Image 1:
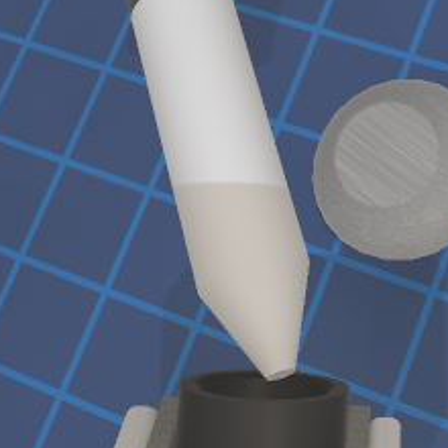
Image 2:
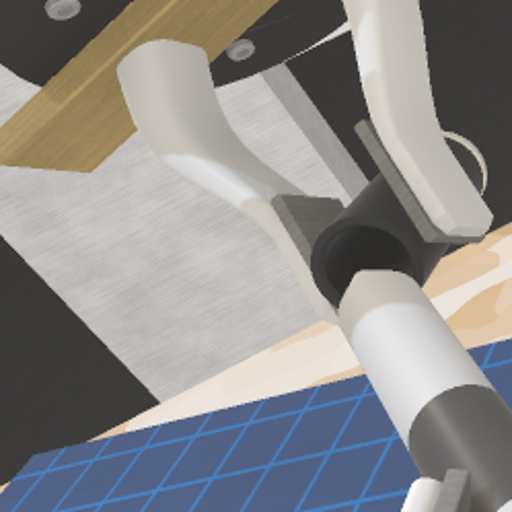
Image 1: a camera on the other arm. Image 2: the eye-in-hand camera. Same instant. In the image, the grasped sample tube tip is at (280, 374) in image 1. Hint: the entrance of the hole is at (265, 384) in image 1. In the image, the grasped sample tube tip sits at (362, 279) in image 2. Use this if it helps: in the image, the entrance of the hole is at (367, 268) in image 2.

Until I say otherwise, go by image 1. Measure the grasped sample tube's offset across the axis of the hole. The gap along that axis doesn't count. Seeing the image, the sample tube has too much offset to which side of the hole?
The right
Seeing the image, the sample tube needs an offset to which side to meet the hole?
The left
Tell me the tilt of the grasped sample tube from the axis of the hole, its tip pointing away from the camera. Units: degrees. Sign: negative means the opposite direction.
-25
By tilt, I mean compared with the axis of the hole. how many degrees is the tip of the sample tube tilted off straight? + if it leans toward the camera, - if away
+25°
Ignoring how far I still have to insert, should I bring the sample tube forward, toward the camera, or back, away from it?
I should bring it forward.
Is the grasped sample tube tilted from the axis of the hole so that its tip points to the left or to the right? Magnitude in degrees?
Right, 19°
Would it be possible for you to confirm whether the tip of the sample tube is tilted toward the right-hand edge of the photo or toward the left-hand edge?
It is tilted toward the right-hand edge.
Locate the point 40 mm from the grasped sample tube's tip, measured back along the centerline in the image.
(194, 54)
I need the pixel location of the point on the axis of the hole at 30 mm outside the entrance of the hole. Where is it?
(288, 95)
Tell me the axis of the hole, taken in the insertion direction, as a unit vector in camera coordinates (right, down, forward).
[-0.06, 0.99, -0.09]
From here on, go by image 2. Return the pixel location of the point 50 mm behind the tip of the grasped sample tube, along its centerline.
(469, 445)
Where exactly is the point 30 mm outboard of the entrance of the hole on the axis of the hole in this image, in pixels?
(293, 361)
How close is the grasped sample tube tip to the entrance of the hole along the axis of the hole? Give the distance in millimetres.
0.9 mm
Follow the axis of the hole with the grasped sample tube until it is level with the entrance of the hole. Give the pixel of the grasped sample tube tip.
(364, 277)
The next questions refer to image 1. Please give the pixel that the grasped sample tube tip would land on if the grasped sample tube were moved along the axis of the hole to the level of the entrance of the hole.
(280, 383)
